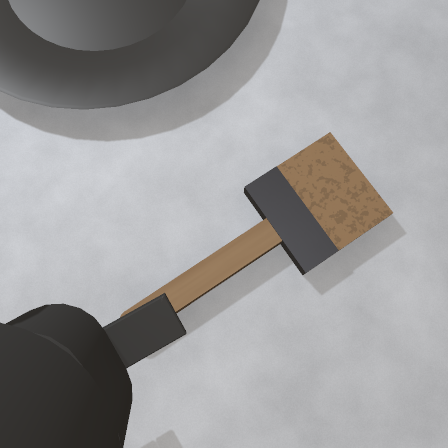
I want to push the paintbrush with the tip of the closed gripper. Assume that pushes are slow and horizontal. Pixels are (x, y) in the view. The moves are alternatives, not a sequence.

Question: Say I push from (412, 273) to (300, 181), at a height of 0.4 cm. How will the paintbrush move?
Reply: It slides, and turns counterclockwise by about 25° (seen from above).

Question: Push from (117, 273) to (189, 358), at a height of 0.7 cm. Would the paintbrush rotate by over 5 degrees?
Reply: Yes

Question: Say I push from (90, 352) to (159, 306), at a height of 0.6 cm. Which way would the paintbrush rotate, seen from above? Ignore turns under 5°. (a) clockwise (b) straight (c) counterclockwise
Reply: b

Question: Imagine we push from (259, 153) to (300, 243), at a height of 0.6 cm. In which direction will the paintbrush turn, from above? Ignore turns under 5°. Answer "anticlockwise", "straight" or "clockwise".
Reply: clockwise

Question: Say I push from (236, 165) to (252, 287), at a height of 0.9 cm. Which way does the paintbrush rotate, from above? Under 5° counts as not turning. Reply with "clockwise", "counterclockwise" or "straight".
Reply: counterclockwise

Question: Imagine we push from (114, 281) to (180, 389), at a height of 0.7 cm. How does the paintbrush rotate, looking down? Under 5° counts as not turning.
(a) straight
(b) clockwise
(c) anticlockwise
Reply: c

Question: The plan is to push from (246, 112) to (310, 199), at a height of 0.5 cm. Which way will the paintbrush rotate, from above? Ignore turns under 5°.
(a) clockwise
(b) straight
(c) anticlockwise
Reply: a

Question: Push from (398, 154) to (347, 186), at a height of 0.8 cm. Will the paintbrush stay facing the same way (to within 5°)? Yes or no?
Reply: Yes

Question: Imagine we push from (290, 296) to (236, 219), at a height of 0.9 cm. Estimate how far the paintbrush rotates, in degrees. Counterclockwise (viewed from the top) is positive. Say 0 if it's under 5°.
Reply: -24

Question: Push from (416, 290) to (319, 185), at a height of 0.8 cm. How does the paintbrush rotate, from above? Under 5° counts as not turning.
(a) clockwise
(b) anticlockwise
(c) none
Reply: b

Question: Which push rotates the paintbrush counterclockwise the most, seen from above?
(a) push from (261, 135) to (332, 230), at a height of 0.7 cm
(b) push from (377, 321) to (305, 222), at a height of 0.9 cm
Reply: (b)
